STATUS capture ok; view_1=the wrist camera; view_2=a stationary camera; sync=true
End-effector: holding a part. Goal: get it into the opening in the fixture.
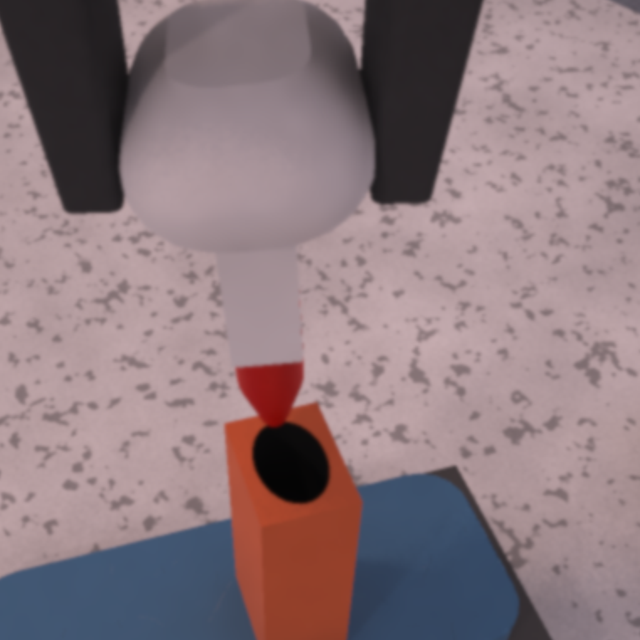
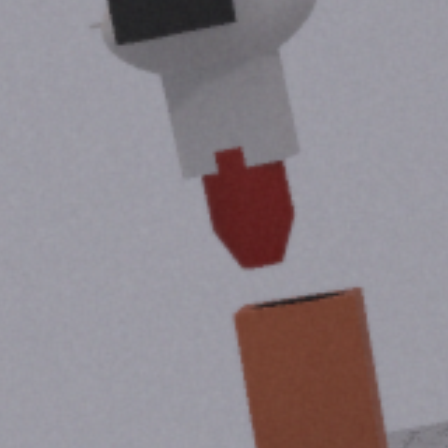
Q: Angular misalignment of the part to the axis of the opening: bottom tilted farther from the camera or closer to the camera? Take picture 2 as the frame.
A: farther

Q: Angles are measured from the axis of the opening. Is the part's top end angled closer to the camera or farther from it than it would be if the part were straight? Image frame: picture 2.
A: It's angled closer to the camera.

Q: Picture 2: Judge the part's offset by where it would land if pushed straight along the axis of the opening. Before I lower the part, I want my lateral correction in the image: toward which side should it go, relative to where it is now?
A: The right.

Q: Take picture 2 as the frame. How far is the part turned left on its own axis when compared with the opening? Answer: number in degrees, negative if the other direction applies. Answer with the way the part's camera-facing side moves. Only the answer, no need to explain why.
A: 14

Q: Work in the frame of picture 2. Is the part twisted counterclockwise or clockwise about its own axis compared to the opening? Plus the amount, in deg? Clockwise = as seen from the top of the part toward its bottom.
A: clockwise, 14 deg

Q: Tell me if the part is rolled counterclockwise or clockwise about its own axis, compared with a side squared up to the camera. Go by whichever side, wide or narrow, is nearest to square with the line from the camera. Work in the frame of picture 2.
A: clockwise

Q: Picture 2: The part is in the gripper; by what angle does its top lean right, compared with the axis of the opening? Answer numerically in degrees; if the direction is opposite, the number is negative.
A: -2
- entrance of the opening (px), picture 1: [290, 461]
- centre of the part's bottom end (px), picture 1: [273, 408]
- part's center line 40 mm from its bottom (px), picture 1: [242, 94]
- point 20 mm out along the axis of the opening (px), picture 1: [291, 344]
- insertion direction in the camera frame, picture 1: [0.03, 0.61, 0.79]
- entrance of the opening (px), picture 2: [298, 300]
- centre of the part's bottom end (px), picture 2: [262, 265]
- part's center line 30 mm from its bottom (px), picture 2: [219, 61]
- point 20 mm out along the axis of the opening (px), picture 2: [275, 163]
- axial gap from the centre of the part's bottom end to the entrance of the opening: 5.9 mm
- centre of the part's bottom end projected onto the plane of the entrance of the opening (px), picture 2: [269, 305]
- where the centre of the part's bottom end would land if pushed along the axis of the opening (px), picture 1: [274, 439]
